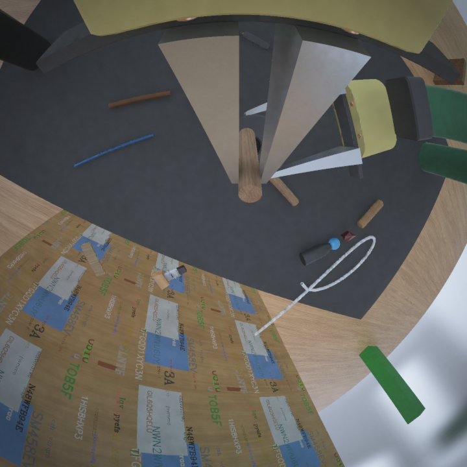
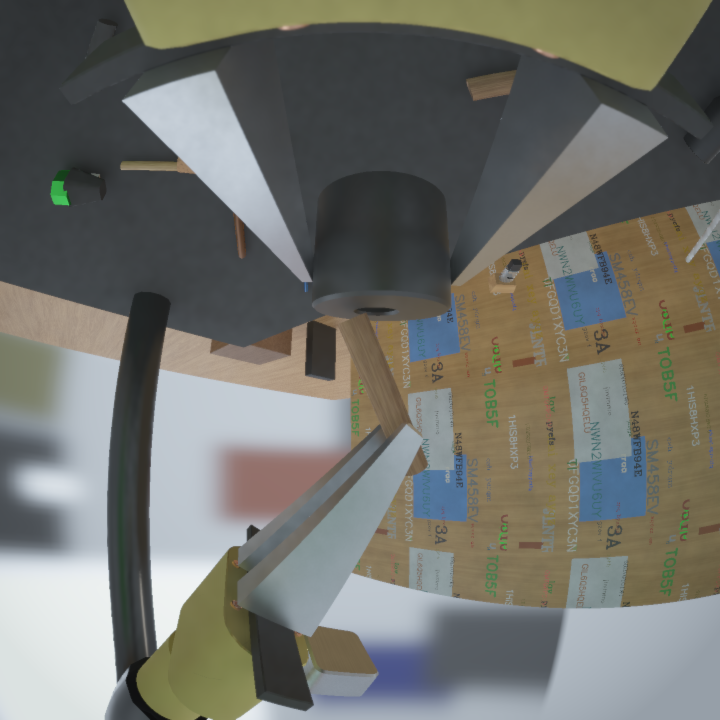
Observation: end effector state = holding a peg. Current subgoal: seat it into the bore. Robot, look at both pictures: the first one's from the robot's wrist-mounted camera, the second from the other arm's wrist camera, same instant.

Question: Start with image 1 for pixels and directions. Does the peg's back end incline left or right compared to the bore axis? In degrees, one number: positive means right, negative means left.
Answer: 0
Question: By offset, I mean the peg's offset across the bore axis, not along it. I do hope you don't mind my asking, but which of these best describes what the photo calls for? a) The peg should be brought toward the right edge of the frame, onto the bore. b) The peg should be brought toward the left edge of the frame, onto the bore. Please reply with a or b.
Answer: a
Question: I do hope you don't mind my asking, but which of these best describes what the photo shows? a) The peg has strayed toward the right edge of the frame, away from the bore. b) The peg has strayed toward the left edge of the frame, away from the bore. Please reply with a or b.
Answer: b
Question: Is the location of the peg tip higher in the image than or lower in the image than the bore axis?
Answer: higher
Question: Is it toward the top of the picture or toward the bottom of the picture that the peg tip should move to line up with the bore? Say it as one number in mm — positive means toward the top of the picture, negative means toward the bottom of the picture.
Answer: -9.7
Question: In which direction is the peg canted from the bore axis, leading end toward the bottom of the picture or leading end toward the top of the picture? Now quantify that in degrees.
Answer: up, 26 degrees
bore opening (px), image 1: [250, 146]
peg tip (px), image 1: [246, 135]
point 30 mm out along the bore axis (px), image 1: [253, 148]
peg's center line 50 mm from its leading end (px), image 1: [248, 168]
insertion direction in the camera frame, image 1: [0.01, -0.45, 0.89]
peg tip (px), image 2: [351, 318]
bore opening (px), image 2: [376, 311]
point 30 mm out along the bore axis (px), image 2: [375, 382]
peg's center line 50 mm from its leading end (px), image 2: [395, 422]
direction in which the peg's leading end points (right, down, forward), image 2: [-0.39, -0.91, -0.11]
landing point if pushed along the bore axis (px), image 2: [351, 311]
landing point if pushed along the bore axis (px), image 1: [246, 135]
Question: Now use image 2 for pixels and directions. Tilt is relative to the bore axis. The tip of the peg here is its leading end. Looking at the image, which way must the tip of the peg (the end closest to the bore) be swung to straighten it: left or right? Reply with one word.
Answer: right
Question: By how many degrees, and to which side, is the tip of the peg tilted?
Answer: 24° to the left
